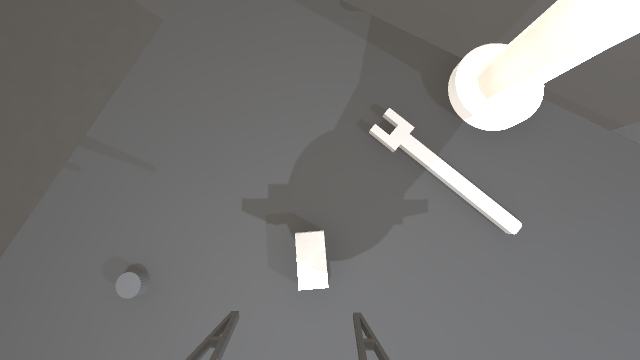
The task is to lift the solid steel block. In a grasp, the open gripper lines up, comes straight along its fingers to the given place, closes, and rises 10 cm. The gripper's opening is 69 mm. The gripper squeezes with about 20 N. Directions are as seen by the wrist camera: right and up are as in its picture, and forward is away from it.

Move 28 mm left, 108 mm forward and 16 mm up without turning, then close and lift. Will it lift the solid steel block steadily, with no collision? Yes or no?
No

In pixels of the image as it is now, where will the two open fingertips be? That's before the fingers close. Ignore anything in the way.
(243, 245) and (311, 245)

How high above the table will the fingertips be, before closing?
5 mm
